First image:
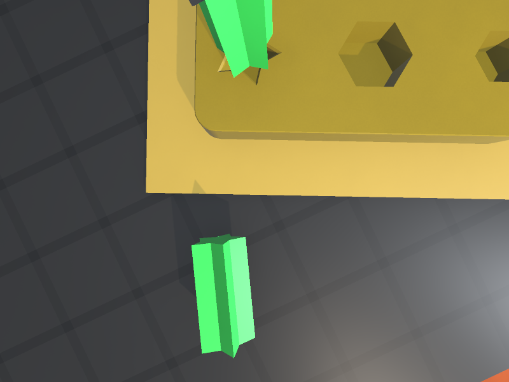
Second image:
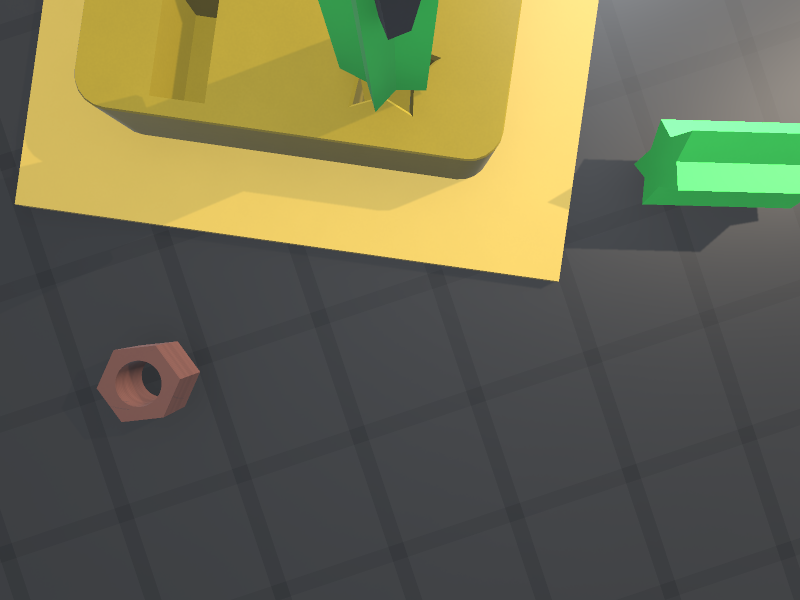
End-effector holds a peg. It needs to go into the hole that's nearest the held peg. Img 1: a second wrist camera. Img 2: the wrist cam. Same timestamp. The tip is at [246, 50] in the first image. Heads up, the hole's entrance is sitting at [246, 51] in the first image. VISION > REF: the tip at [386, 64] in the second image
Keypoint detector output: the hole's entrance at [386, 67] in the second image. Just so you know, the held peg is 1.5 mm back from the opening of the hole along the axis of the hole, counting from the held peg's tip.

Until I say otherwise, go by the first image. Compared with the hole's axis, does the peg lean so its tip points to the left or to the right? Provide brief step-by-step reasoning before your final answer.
Tip at [246, 50]
30 mm back along its center line: [236, 4]
If it were straight, that would be at [243, 3]
The difference has a component of 6.9 px to the left
At about 2.6 px/mm, that's 6.9 / 2.6 = 2.7 mm
Its upper end leans asin(2.7 / 30) = 5° that way, so its tip points to the right
So: Right
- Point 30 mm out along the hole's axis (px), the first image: [243, 6]
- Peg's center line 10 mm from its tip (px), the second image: [385, 46]
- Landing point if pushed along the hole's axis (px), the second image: [386, 67]
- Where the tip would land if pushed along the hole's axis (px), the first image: [246, 51]
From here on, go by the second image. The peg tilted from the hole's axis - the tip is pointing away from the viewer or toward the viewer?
Away
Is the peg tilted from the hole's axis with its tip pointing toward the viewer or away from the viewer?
Away
